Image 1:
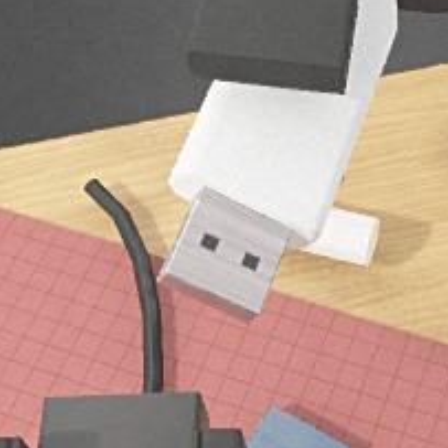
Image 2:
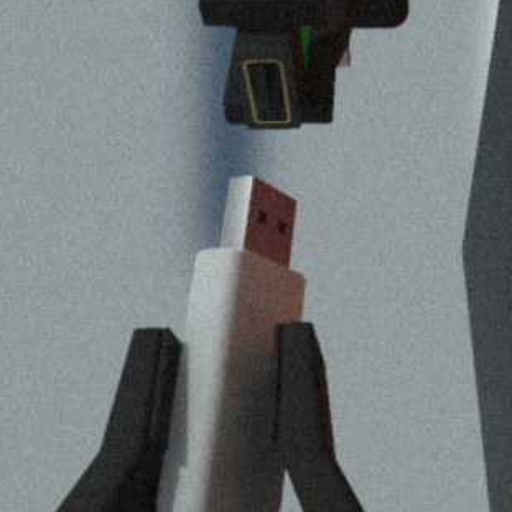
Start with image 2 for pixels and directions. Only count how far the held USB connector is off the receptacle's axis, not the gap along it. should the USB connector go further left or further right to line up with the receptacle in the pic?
further left

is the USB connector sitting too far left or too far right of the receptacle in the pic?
too far right

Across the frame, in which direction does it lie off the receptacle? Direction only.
right

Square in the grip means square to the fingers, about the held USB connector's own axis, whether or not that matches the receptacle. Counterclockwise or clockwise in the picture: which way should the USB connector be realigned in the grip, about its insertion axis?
clockwise

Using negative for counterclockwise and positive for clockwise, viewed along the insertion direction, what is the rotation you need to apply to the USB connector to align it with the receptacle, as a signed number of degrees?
+25°

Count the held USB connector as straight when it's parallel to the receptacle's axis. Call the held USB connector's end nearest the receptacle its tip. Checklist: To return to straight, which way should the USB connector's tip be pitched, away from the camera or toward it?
The tip should be pitched 20° away from the camera.

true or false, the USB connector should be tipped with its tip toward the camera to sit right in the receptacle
false

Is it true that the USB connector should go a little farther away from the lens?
No
